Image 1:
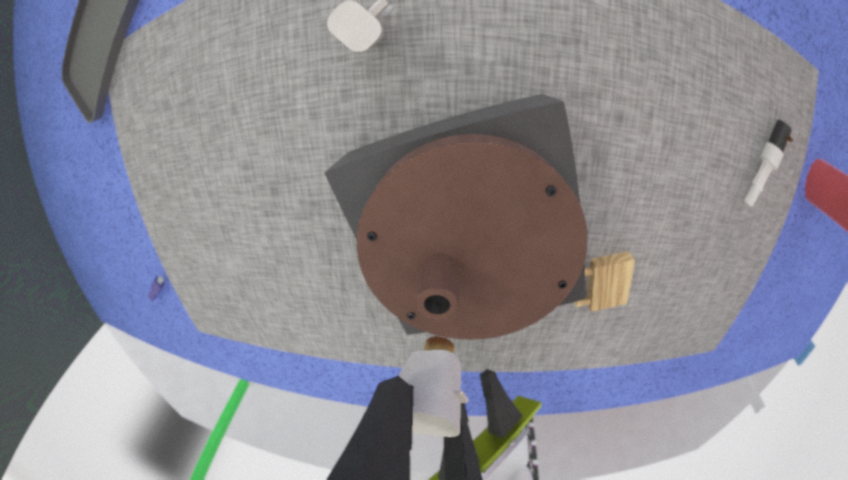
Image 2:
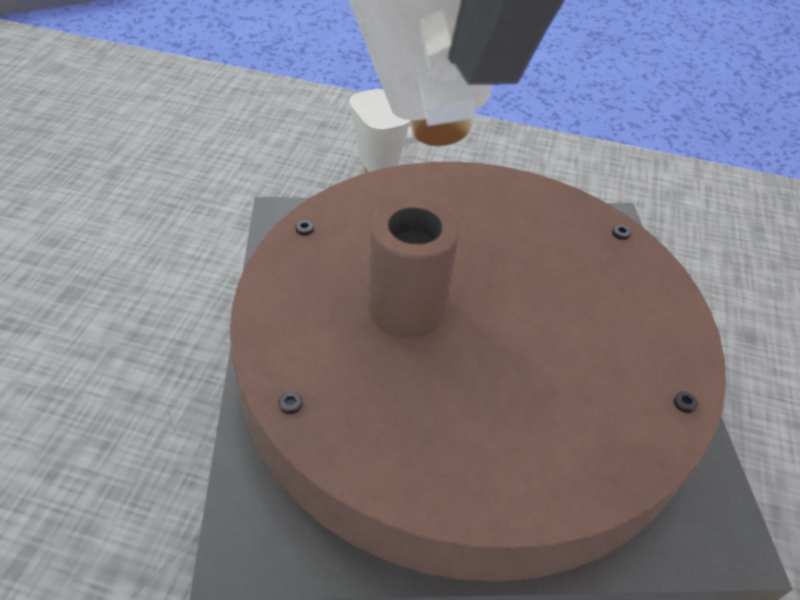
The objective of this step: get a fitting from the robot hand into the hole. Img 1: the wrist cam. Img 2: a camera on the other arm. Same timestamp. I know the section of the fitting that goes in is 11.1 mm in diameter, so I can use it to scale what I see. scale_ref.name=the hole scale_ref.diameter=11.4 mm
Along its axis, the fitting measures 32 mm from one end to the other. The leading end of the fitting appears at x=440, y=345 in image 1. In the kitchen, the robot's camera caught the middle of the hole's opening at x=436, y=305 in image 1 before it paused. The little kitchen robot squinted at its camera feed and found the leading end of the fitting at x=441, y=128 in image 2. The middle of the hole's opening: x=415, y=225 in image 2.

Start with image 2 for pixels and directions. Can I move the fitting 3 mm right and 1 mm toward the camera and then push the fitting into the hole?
No. That move goes the wrong way. Tilt the fitting's tail end 10° right and 3° away from the camera, pivoting on its tip. Move the fitting 3 mm left and 1 mm toward the camera. Then guide it straight in.
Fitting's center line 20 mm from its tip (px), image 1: x=426, y=392
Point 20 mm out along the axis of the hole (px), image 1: x=433, y=340
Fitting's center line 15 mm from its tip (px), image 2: x=434, y=52
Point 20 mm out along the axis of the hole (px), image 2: x=423, y=144
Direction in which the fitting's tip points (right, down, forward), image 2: [0.13, 0.63, 0.76]
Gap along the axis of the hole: 23 mm
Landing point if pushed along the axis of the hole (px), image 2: x=430, y=223
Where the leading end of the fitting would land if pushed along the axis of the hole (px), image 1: x=443, y=302
